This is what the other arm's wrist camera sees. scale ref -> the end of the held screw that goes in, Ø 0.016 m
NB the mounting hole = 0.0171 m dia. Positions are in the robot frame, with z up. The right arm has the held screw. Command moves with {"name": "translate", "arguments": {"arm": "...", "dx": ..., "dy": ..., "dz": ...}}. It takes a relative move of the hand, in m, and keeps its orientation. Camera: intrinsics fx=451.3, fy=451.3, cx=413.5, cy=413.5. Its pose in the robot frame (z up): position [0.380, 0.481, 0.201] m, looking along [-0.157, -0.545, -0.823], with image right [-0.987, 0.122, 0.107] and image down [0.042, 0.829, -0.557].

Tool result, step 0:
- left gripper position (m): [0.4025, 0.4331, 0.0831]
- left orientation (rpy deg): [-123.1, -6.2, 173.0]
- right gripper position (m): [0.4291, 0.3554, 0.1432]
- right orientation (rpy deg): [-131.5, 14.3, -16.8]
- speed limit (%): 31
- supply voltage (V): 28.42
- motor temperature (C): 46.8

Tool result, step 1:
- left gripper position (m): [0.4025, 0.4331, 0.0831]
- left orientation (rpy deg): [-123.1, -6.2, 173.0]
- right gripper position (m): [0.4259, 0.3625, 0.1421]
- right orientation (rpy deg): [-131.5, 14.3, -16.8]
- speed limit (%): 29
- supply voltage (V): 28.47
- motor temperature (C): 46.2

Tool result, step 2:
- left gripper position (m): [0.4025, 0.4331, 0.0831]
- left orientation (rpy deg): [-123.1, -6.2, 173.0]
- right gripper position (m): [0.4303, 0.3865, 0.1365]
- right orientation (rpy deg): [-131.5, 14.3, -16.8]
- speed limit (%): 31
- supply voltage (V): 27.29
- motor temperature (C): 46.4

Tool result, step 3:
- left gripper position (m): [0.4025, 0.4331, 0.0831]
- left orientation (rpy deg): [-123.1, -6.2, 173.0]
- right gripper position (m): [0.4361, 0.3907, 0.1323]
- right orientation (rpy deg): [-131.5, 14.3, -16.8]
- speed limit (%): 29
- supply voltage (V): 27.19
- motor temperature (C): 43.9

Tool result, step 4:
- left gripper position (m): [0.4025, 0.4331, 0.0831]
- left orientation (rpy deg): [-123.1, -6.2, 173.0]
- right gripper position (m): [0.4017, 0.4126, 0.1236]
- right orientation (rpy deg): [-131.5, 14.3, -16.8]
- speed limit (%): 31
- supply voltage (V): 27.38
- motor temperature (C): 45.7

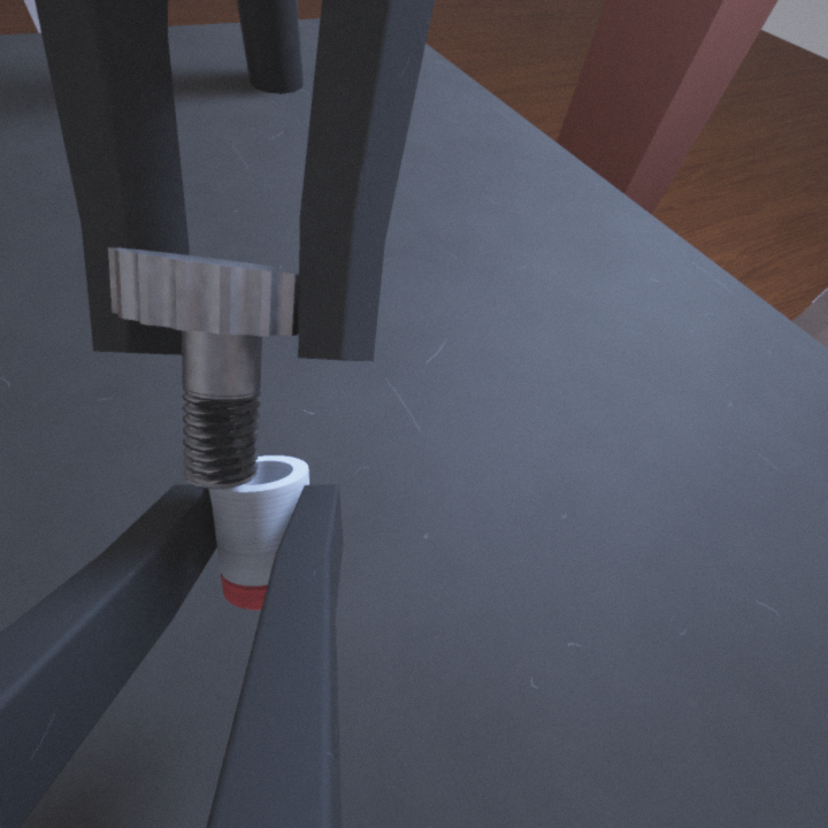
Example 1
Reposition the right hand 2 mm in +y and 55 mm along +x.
{"name": "translate", "arguments": {"arm": "right", "dx": 0.0550, "dy": 0.0020, "dz": 0.0000}}

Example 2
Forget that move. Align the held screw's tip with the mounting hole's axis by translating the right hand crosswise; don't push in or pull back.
{"name": "translate", "arguments": {"arm": "right", "dx": -0.0058, "dy": -0.0107, "dz": -0.0095}}

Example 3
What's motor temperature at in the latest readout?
45.7 C
